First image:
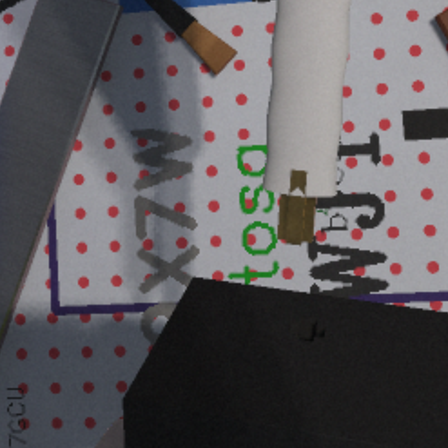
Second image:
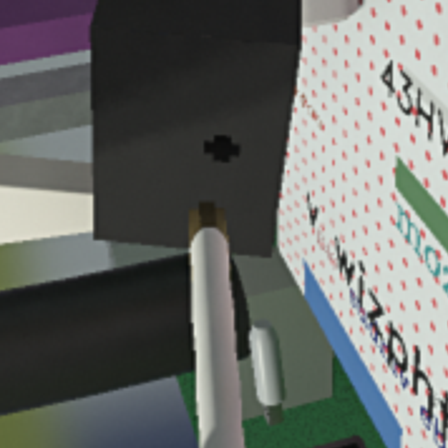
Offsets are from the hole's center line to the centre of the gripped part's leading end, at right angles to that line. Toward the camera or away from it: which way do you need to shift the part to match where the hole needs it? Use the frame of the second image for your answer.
Away
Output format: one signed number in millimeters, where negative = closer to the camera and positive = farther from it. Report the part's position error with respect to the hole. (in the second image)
-1.8
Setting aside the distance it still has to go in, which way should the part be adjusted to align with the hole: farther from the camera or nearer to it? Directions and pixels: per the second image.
Farther
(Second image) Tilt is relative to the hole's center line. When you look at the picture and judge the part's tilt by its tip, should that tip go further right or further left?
The tip should go further right.
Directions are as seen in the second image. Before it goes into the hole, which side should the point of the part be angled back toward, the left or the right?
It should be angled back toward the right.
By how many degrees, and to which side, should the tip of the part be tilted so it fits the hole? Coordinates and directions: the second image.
7° to the right
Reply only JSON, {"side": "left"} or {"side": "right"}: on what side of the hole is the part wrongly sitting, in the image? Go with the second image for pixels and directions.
{"side": "left"}
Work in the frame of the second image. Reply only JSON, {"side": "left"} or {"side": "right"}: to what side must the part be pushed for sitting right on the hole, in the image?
{"side": "right"}
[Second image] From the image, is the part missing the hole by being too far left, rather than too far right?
Yes
